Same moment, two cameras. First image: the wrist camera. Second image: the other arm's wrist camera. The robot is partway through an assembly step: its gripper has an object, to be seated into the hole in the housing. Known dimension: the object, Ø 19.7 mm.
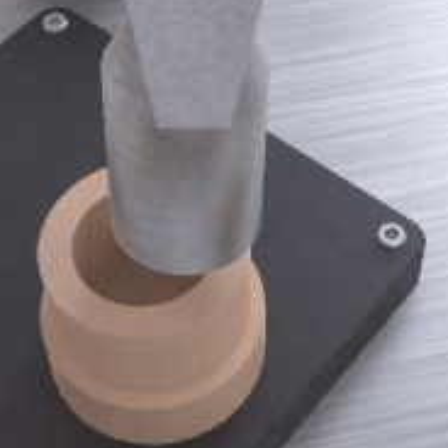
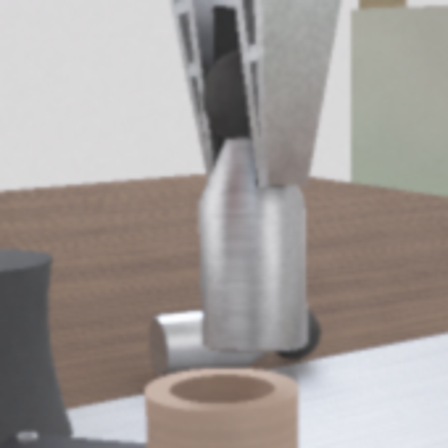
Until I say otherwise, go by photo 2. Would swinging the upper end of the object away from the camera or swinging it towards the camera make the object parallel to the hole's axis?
Towards
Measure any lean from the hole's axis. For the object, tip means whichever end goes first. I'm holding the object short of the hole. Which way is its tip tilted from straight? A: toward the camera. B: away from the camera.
A
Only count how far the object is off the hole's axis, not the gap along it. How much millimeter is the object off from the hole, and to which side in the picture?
6 mm to the right
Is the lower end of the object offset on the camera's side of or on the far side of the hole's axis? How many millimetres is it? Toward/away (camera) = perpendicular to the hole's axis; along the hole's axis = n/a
1 mm to the far side
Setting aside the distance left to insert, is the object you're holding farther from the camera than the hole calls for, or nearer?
Farther
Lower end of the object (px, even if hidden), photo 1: (185, 218)
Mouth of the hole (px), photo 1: (144, 243)
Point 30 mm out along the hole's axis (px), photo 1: (124, 101)
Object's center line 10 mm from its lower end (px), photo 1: (185, 165)
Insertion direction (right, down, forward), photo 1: [0.02, 0.65, 0.76]
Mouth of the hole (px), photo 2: (222, 388)
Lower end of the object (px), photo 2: (254, 346)
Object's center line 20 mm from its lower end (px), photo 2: (252, 239)
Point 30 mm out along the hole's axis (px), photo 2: (218, 230)
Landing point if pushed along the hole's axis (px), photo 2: (255, 386)
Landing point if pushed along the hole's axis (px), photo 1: (188, 251)
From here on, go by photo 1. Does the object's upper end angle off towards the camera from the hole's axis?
No
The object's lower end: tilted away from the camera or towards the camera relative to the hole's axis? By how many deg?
6 deg towards
